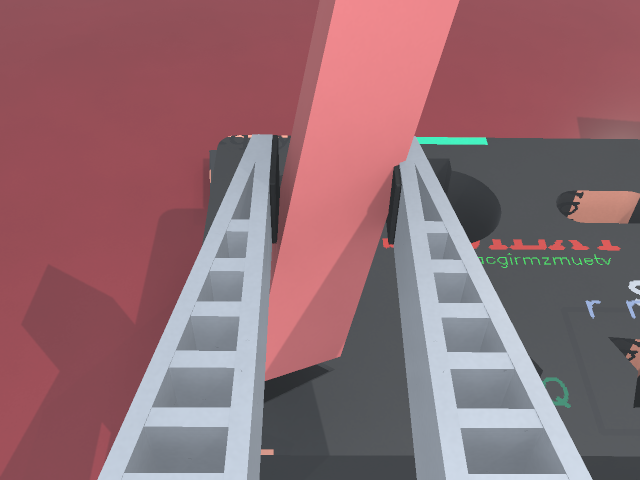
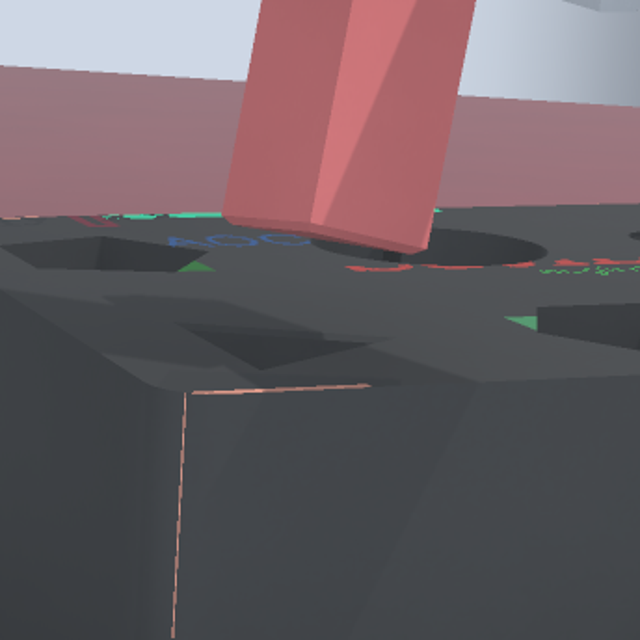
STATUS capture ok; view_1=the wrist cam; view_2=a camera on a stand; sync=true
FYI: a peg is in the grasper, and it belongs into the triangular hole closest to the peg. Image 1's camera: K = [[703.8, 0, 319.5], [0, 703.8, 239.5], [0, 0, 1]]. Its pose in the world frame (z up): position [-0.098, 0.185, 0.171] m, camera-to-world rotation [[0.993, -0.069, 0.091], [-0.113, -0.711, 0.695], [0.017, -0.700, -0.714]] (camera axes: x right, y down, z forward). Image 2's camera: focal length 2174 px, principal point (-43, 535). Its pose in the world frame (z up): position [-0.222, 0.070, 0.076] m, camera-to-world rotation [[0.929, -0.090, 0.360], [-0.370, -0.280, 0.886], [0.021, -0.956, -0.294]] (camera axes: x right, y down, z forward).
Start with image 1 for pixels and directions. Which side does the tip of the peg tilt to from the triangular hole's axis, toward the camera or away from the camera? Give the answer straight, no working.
toward

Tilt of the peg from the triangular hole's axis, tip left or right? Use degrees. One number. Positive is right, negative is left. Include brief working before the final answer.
Tip at (281, 351)
50 mm back along its center line: (327, 172)
If it were straight, that would be at (275, 187)
The difference has a component of 53.8 px right
At about 5.46 px/mm, that's 53.8 / 5.46 = 9.9 mm
Its upper end leans asin(9.9 / 50) = 11° that way, so its tip points left
Answer: -11

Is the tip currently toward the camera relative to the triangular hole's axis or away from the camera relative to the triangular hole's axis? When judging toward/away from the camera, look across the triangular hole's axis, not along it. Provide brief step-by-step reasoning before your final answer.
Image 1: tip at (281, 351), triangular hole at (273, 369)
Image 2: tip at (317, 237), triangular hole at (276, 342)
Let g be the gap along the axis, d the offset away from image 1's camera, and s the offset to the right in image 1
s ≈ 2.1 mm
In image 1 it looks 3.8 mm out along the axis: 0.56 g + 0.83 d - 0.01 s = 3.8
In image 2 it looks 12.0 mm out along the axis: 0.98 g + 0.18 d + 0.1 s = 12.0
Solving: g = 12.8 mm, d = -4.0 mm
Answer: toward
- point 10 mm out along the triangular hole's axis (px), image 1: (271, 344)
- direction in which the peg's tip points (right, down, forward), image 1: [-0.20, 0.77, 0.61]
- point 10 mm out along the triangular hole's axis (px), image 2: (282, 256)
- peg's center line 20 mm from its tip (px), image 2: (351, 57)
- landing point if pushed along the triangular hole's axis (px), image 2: (309, 348)
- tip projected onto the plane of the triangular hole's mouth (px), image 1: (282, 382)

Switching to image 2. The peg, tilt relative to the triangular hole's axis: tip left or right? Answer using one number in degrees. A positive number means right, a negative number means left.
-7

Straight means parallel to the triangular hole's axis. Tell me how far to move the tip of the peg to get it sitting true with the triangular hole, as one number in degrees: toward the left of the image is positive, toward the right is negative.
-7°
